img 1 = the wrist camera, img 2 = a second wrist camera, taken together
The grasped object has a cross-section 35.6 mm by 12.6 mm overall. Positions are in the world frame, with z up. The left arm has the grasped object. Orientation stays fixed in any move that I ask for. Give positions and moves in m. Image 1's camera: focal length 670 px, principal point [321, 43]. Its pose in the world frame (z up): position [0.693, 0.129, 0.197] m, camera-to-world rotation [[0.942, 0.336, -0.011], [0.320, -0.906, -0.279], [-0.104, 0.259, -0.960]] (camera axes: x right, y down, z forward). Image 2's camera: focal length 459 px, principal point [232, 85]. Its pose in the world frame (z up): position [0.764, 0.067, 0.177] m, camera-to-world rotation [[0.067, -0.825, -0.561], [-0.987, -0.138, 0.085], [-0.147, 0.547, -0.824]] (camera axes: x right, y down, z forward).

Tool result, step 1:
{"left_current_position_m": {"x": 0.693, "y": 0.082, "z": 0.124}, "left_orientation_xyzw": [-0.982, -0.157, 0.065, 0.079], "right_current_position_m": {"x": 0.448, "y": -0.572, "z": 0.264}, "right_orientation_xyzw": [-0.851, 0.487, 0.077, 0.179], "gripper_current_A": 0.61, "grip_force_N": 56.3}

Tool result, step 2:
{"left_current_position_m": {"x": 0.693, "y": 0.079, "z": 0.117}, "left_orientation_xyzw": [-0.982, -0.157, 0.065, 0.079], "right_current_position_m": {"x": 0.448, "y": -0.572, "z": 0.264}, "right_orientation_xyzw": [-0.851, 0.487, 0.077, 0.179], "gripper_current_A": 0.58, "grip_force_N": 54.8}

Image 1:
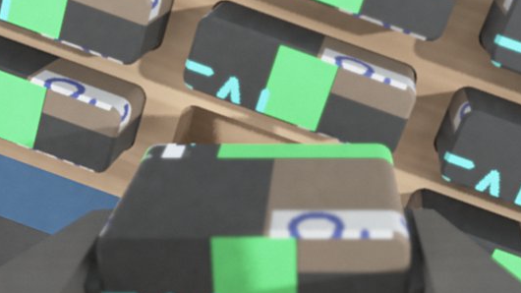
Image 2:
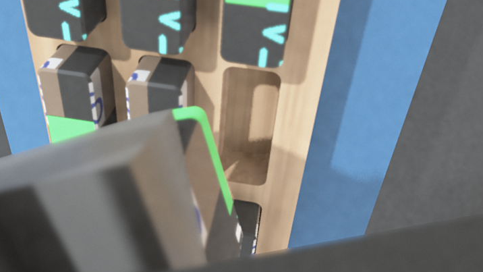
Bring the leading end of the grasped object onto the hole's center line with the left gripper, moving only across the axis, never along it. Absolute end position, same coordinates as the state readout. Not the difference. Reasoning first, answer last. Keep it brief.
Now at {"x": 0.693, "y": 0.079, "z": 0.117}
Move by {"x": -0.001, "y": -0.008, "z": 0.000}
x: 0.693 - 0.001 = 0.692
y: 0.079 - 0.008 = 0.071
z: 0.117 + 0.000 = 0.117
So: {"x": 0.692, "y": 0.071, "z": 0.117}
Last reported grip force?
54.8 N
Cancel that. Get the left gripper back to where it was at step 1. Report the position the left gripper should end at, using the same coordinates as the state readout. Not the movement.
{"x": 0.693, "y": 0.082, "z": 0.124}
